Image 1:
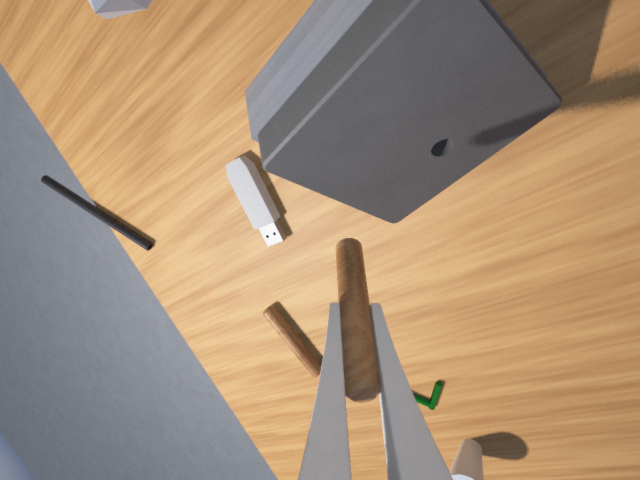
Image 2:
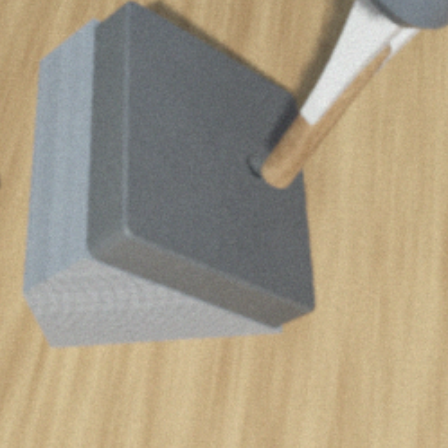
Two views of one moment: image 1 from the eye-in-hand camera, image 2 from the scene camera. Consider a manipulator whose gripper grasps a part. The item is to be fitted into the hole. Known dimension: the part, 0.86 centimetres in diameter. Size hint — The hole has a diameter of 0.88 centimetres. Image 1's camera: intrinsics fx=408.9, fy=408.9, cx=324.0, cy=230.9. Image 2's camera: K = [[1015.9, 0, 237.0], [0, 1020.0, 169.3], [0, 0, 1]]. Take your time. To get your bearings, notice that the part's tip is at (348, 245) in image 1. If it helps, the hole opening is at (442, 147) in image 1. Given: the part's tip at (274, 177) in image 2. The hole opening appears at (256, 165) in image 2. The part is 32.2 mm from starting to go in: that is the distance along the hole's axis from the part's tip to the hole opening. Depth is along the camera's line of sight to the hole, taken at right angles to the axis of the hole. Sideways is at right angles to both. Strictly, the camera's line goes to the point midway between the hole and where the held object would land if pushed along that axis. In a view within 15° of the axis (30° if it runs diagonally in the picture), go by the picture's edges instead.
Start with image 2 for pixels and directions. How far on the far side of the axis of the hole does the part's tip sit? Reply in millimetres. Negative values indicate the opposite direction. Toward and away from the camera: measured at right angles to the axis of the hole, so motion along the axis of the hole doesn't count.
-43
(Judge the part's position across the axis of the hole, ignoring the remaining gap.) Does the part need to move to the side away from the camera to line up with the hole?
Yes
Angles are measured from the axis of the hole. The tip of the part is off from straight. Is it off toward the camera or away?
away
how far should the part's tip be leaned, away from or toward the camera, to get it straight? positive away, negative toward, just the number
-11°
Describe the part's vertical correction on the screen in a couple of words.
Move it up
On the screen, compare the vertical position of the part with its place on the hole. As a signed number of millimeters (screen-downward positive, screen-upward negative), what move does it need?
-5 mm
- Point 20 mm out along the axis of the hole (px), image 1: (463, 188)
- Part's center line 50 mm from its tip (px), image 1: (361, 386)
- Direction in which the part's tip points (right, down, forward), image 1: [-0.02, -0.62, 0.78]
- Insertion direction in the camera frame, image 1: [-0.19, -0.82, 0.54]
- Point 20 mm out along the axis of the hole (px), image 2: (304, 137)
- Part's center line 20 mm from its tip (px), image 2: (310, 128)
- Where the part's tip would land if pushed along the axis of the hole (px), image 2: (189, 224)
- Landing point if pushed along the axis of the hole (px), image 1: (328, 172)
